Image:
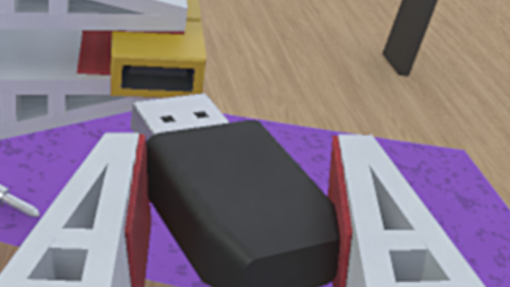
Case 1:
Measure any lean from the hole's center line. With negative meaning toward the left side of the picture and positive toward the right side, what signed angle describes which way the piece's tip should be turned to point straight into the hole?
+20°
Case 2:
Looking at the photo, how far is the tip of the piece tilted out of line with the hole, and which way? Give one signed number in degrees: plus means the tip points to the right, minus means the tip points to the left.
-20°
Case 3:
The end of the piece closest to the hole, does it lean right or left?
It leans left.
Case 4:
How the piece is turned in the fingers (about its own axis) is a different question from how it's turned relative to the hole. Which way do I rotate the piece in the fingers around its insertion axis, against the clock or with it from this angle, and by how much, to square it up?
Against the clock, 9°
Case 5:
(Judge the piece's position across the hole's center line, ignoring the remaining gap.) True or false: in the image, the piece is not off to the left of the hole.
True
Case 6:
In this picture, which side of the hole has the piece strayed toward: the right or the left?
It has strayed toward the right.
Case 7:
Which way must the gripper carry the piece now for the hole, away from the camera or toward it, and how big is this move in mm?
Away from the camera, 3.8 mm.
